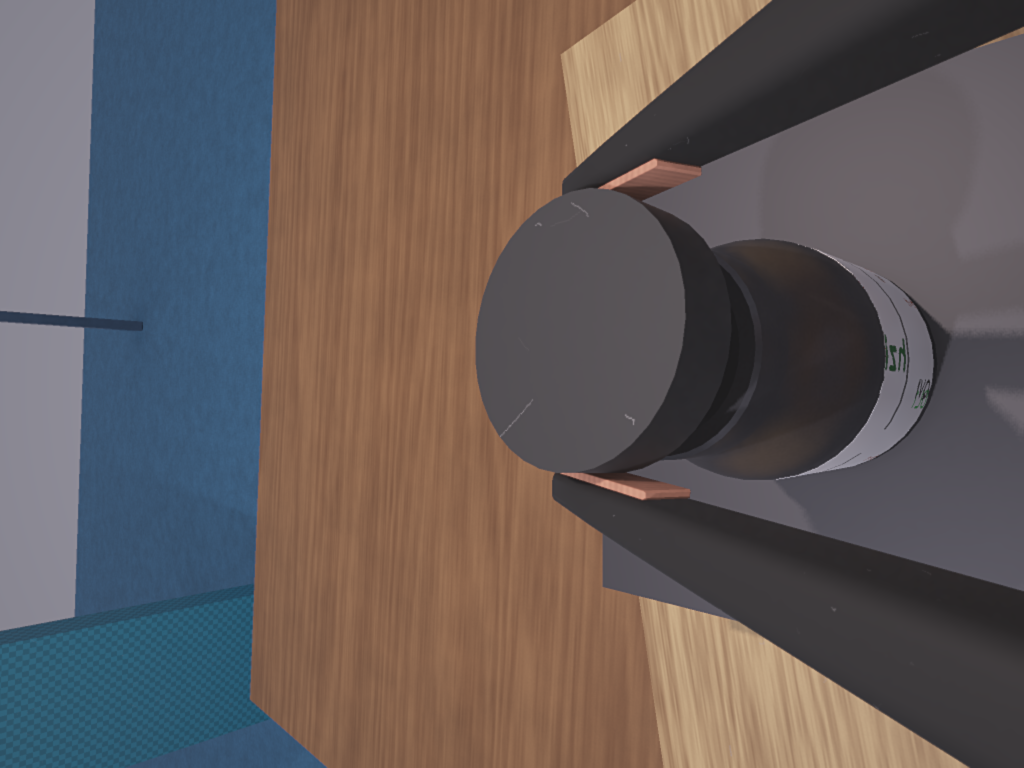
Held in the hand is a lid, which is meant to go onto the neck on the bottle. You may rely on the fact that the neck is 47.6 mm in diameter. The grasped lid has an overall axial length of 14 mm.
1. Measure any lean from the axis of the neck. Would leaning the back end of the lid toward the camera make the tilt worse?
No
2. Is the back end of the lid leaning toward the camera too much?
No
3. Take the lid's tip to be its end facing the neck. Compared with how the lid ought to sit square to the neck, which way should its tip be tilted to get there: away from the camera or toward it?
Away from the camera
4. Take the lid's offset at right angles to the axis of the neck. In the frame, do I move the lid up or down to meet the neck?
down
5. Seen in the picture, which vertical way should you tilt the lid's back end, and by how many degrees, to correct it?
Down, 4°
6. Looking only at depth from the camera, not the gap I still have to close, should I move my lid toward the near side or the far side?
Toward the near side.
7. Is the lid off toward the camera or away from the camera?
away from the camera
